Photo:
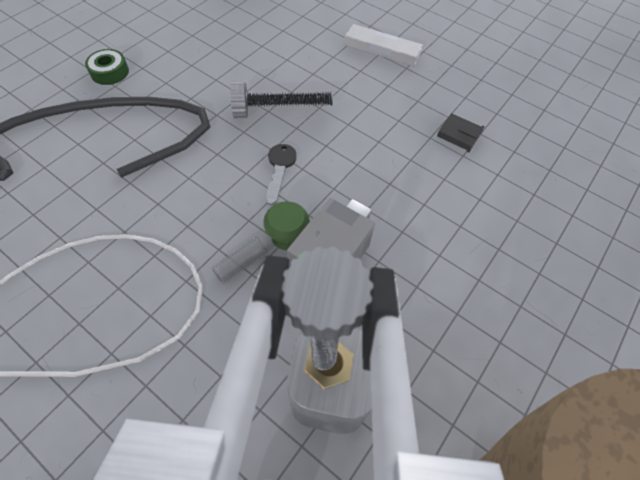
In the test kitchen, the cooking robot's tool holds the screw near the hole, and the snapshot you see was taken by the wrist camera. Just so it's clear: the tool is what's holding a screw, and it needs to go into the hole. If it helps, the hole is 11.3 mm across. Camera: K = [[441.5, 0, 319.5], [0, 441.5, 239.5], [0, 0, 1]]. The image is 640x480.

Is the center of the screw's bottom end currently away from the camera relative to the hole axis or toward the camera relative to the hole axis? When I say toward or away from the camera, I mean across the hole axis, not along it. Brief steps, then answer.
Tip at [323, 358], hole at [329, 362]
Gap along the axis ≈ 1.7 mm
Pushed straight in, it lands at [323, 359]
Its miss has a component of 1.8 px away from the camera
Scale that way ≈ 2.52 px/mm
Offset = 1.8 / 2.52 = 0.7 mm
Answer: Away
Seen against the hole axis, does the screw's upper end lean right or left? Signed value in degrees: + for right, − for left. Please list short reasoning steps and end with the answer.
Tip at [323, 358]
50 mm back along its center line: [325, 310]
If it were straight, that would be at [330, 311]
The difference has a component of 4.2 px left
At about 3.39 px/mm, that's 4.2 / 3.39 = 1.2 mm
Its upper end leans asin(1.2 / 50) = 1° that way, so its tip points right
Answer: -1
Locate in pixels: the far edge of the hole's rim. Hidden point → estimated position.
[331, 348]
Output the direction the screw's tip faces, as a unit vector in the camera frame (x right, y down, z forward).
[-0.01, 0.51, 0.86]
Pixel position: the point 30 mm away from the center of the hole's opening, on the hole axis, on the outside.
[333, 338]
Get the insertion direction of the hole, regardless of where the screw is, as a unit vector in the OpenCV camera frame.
[-0.03, 0.51, 0.86]
